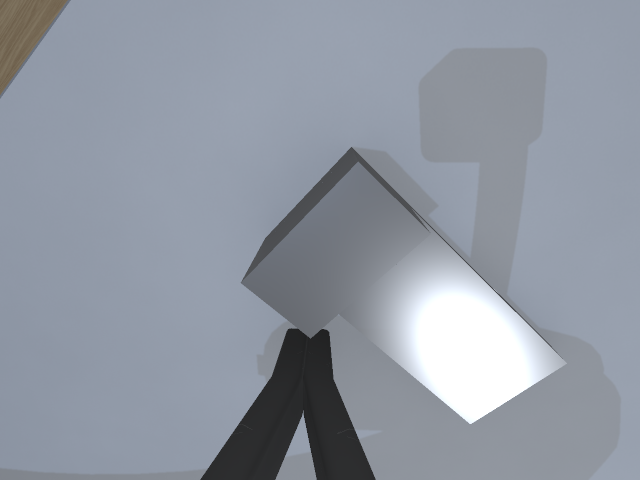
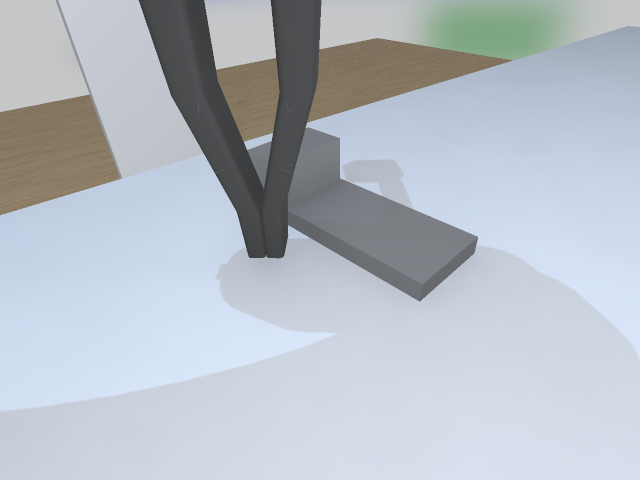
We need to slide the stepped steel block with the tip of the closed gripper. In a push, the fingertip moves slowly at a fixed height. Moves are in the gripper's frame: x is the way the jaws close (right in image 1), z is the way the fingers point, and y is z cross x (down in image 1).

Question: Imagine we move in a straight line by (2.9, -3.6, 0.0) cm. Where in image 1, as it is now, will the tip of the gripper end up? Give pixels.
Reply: (378, 280)

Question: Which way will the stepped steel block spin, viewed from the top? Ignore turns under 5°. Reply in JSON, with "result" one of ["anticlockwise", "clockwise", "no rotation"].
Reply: {"result": "no rotation"}
